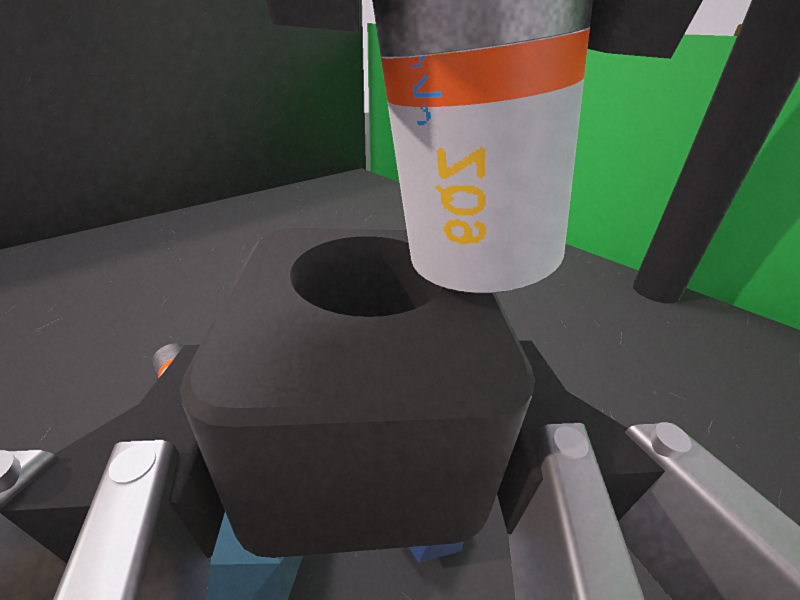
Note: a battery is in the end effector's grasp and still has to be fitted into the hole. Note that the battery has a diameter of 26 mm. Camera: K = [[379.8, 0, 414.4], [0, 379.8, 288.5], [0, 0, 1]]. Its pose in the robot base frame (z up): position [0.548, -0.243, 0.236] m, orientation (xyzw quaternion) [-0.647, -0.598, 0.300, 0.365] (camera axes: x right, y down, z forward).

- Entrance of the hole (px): (369, 269)
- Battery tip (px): (484, 250)
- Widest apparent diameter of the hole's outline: 155 px
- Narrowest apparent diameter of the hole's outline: 80 px
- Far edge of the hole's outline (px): (380, 237)
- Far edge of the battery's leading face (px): (480, 219)
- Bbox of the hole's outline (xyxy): [290, 236, 445, 316]
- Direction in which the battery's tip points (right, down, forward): [0.13, 0.81, 0.57]
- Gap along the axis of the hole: 4.4 mm
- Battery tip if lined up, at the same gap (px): (369, 247)
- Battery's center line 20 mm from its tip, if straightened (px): (508, 129)
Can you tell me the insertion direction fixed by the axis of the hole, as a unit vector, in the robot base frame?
[0.00, -0.02, -1.00]
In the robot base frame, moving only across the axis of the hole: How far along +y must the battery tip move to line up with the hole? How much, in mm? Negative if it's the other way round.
-20.1
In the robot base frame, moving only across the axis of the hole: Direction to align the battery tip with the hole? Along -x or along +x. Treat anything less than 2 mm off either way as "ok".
ok
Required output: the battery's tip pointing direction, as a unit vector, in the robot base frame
[0.00, 0.17, -0.98]
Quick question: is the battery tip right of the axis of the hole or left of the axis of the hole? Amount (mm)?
19.8 mm right
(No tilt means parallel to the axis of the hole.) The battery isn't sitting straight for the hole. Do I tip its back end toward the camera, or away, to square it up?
Away
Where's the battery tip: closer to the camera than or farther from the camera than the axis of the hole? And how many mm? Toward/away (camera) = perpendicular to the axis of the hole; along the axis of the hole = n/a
3.2 mm farther
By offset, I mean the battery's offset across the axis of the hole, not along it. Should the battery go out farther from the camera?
No
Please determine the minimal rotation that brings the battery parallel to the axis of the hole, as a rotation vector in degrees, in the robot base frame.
[-11, 0, 0]
